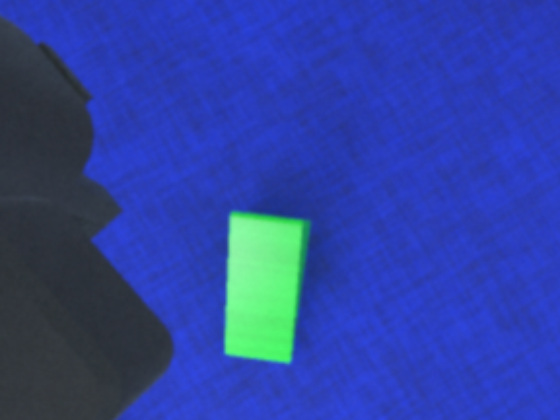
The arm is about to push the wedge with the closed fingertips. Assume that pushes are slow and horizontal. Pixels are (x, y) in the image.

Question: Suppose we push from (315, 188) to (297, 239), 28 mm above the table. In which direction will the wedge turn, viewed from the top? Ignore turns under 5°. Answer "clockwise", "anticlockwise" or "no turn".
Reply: clockwise
